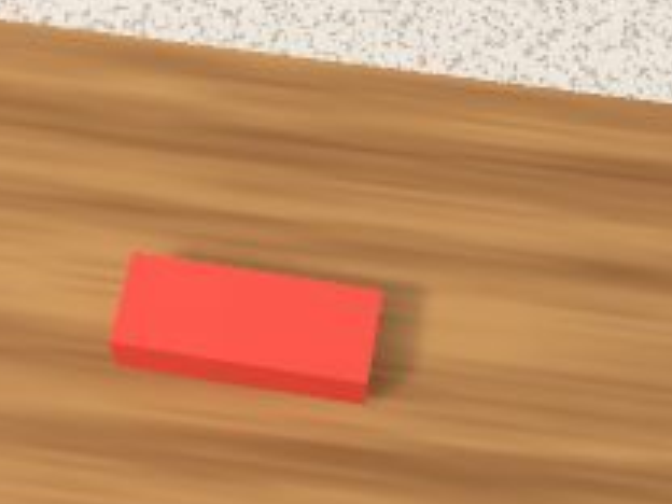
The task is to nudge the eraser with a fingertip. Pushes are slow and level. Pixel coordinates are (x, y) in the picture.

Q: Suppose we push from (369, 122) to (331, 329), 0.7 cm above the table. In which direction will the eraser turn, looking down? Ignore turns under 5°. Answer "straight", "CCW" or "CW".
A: CW
